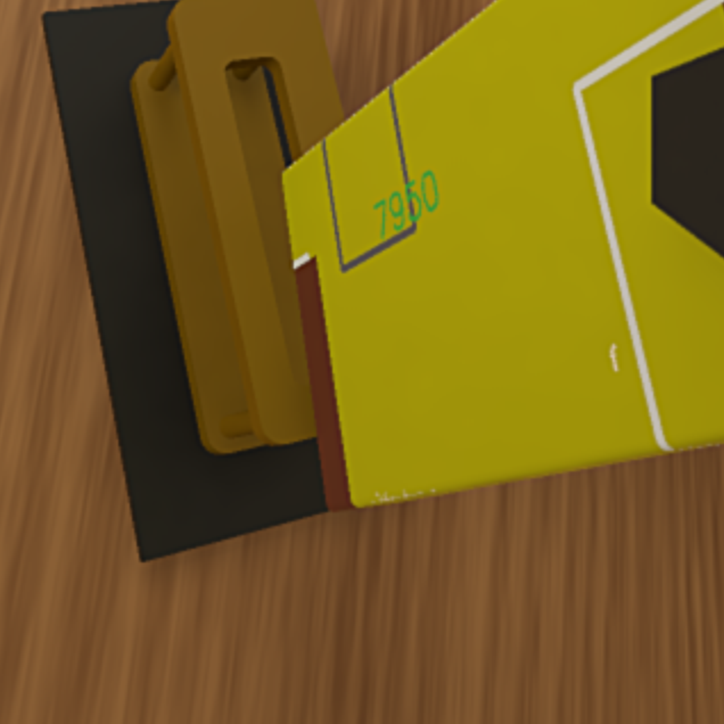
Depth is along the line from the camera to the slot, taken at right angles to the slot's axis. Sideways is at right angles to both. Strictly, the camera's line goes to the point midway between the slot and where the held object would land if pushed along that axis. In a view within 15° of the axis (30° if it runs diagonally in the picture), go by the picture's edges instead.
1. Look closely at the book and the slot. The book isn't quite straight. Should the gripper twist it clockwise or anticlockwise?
anticlockwise
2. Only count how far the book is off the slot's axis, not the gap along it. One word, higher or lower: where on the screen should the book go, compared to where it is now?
higher
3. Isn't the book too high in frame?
No
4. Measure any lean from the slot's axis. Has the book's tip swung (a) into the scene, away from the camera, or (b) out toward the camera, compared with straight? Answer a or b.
b
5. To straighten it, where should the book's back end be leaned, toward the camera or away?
It should be leaned toward the camera.
